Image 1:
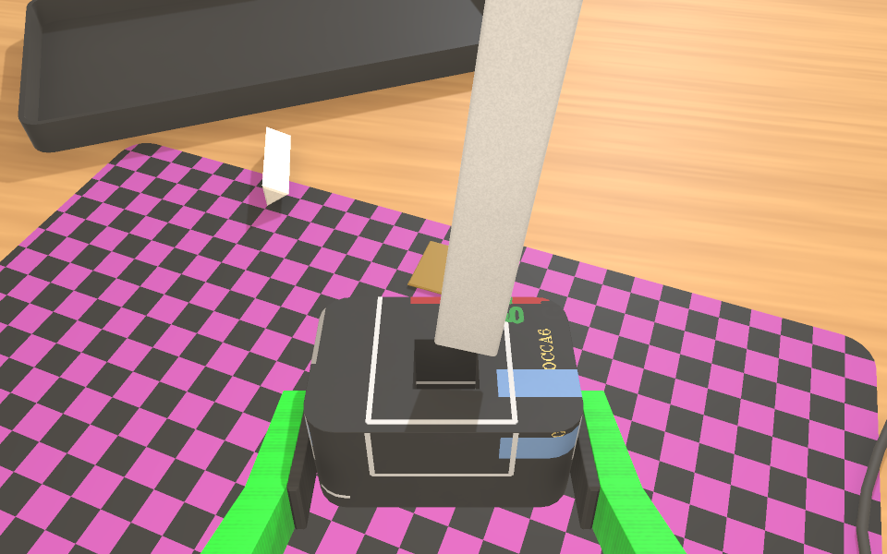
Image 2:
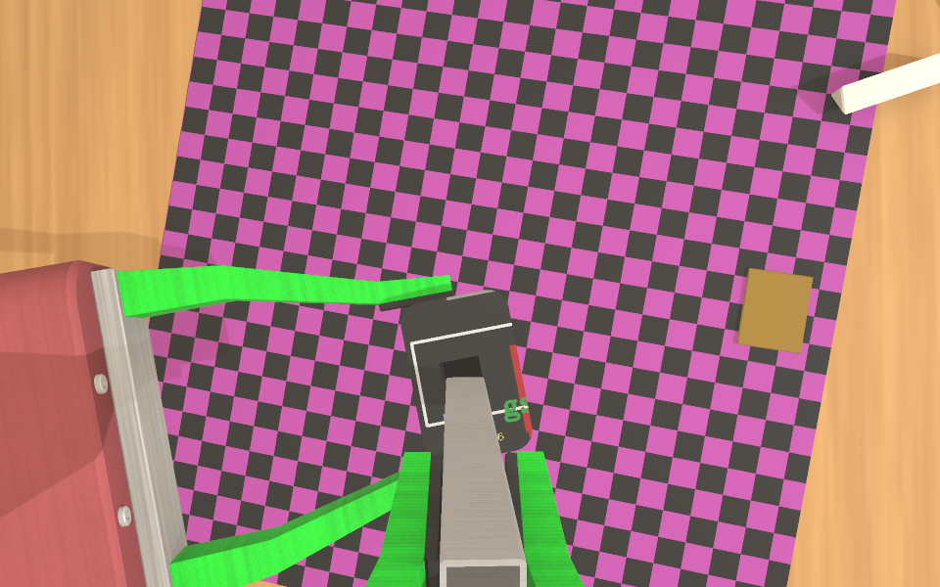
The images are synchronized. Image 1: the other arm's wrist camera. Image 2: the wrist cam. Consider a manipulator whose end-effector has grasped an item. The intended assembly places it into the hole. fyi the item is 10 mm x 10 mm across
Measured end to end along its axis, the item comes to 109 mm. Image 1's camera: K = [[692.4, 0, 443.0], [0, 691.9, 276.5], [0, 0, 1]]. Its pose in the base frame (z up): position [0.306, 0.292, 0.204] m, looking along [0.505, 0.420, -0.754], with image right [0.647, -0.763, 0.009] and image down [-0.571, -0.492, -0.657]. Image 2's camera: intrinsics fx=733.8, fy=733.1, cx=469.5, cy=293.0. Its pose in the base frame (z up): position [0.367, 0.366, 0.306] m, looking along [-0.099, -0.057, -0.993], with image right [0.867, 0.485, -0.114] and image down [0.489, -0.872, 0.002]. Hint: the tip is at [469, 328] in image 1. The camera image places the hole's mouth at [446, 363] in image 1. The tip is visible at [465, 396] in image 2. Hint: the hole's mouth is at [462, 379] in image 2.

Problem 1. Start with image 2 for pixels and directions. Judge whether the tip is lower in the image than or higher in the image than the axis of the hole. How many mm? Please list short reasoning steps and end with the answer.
Tip at [465, 396], hole at [462, 379]
Gap along the axis ≈ 8.5 mm
Pushed straight in, it lands at [465, 392]
Its miss has a component of 13.6 px toward the bottom of the picture
Scale that way ≈ 3.65 px/mm
Offset = 13.6 / 3.65 = 3.7 mm
Answer: lower, 3.7 mm

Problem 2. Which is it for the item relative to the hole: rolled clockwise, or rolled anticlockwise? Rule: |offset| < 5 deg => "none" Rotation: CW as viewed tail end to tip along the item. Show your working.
Across its tip, its midline runs from [446, 396] to [484, 395]
Matched to the hole, that would run from [446, 399] to [483, 392]
So it's rolled about 11° clockwise
Answer: clockwise

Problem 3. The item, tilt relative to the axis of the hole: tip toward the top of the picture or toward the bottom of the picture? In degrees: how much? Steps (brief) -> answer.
Tip at [465, 396]
50 mm back along its center line: [470, 451]
If it were straight, that would be at [462, 424]
The difference has a component of 27.5 px toward the bottom of the picture
At about 5.16 px/mm, that's 27.5 / 5.16 = 5.3 mm
Its tail end leans asin(5.3 / 50) = 6° that way, so its tip points toward the top of the picture
Answer: up, 6 deg

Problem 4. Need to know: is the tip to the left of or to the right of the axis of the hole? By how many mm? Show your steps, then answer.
Tip at [465, 396], hole at [462, 379]
Gap along the axis ≈ 8.5 mm
Pushed straight in, it lands at [465, 392]
Its miss has a component of 3.0 px to the right
Scale that way ≈ 3.65 px/mm
Offset = 3.0 / 3.65 = 0.8 mm
Answer: right, 0.8 mm

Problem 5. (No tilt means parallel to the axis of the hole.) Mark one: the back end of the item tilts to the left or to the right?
right
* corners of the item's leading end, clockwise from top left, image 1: [445, 300], [504, 313], [496, 357], [433, 343]
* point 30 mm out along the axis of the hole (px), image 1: [446, 223]
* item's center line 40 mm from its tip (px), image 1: [514, 102]
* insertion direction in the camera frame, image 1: [0.00, 0.74, 0.67]
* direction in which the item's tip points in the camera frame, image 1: [-0.11, 0.74, 0.66]
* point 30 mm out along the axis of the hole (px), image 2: [460, 390]
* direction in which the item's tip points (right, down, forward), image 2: [-0.03, -0.08, 1.00]
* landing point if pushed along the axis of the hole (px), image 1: [468, 362]
